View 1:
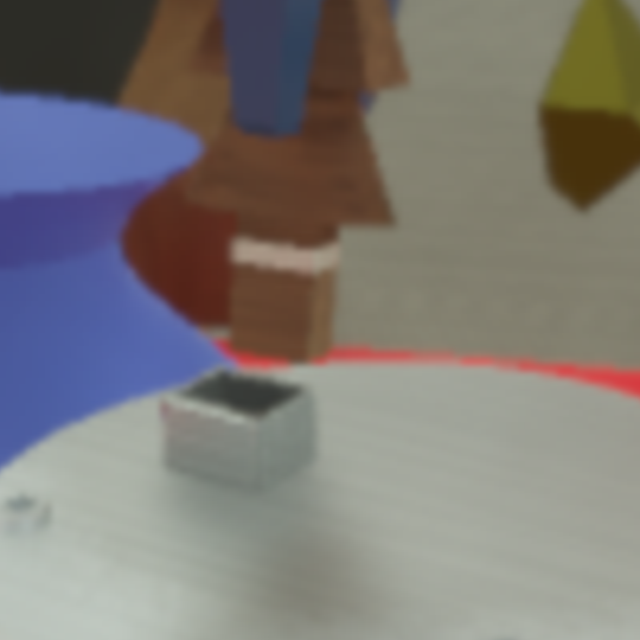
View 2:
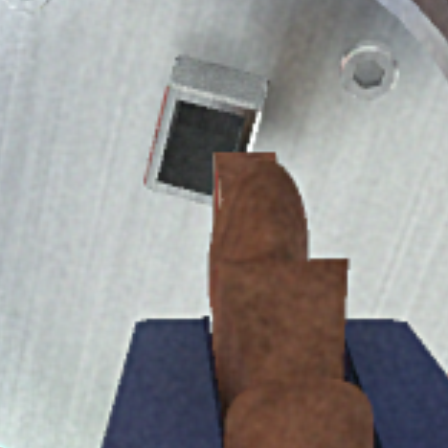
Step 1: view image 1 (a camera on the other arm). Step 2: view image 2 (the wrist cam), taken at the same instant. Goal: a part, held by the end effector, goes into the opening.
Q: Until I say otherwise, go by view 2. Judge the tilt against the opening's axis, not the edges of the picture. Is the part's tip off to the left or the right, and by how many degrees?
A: The left, 11°
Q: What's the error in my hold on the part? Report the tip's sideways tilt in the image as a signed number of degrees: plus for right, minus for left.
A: -11°
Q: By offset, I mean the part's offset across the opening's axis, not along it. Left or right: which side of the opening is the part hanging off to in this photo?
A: right
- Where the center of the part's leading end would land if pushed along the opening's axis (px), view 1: [280, 378]
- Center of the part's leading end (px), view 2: [242, 187]
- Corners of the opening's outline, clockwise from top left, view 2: [176, 98], [246, 117], [223, 199], [156, 181]
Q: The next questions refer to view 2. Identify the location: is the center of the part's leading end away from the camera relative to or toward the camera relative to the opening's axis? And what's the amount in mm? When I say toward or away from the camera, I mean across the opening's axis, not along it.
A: Away, 1.8 mm
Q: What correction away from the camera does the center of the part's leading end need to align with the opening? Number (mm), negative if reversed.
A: -1.8
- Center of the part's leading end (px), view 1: [279, 354]
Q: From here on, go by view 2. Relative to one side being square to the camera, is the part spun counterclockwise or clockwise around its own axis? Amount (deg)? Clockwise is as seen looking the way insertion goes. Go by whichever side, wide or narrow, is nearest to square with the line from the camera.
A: Clockwise, 12°
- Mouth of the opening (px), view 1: [237, 392]
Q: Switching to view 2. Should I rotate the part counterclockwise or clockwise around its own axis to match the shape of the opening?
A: Clockwise
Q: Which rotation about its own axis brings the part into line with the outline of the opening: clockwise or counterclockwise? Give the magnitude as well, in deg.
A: Clockwise, 12°
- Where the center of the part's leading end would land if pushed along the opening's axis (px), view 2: [245, 175]
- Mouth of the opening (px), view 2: [200, 150]
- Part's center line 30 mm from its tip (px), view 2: [276, 367]
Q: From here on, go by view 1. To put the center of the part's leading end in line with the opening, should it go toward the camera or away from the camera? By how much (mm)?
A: Toward, 3.2 mm
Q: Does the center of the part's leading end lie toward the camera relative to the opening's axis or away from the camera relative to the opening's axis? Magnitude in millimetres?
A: Away, 3.2 mm
